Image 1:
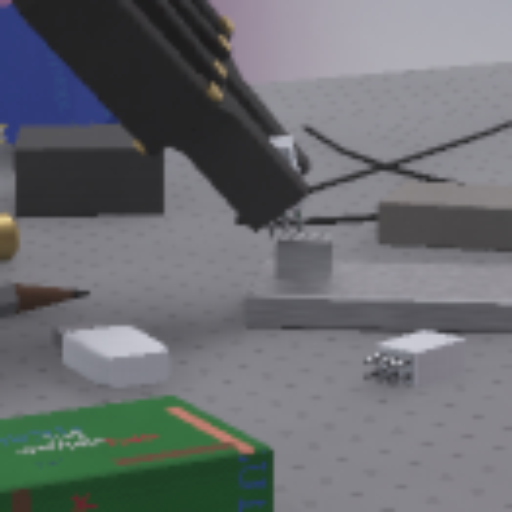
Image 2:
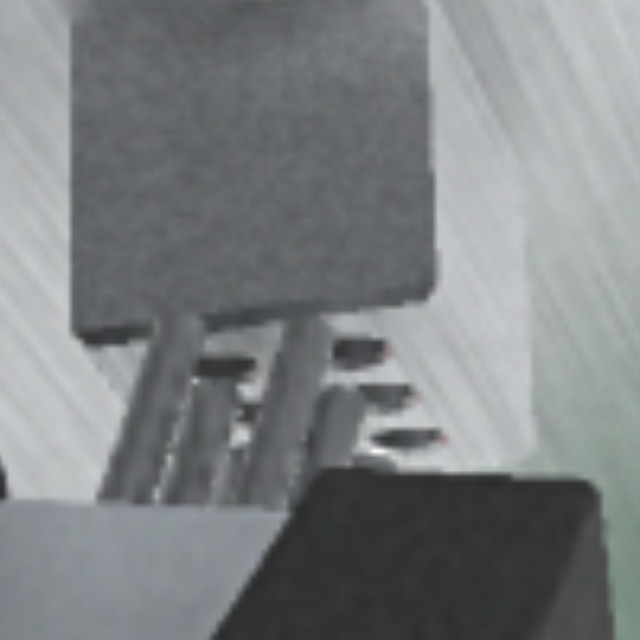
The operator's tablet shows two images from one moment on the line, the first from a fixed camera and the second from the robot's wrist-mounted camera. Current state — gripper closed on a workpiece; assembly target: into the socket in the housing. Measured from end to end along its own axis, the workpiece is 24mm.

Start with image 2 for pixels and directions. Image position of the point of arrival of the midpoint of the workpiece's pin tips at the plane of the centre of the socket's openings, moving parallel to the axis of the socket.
(279, 349)
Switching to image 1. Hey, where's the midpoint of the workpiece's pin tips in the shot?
(286, 231)
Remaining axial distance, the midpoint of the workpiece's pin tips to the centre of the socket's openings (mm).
1.4 mm
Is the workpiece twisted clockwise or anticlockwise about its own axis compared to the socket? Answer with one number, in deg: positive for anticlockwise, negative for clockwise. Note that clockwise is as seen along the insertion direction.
2
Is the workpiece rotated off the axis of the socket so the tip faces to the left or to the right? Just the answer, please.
Right
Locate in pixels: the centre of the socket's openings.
(304, 237)
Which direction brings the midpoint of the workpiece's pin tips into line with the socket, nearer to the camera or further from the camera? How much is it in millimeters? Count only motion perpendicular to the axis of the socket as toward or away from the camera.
Nearer, 0.5 mm
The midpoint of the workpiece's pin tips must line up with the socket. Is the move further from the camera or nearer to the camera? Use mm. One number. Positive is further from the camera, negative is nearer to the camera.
-0.5
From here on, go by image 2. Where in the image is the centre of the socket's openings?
(313, 408)
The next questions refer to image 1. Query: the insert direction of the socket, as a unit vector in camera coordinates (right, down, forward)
[0.01, 0.99, 0.15]
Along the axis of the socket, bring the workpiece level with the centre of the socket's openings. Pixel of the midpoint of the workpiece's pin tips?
(286, 236)
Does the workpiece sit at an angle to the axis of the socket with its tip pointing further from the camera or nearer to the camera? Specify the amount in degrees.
Further, 13 degrees
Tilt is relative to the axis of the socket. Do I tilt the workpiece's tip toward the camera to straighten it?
Yes.
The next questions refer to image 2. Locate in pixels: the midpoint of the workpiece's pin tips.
(280, 395)
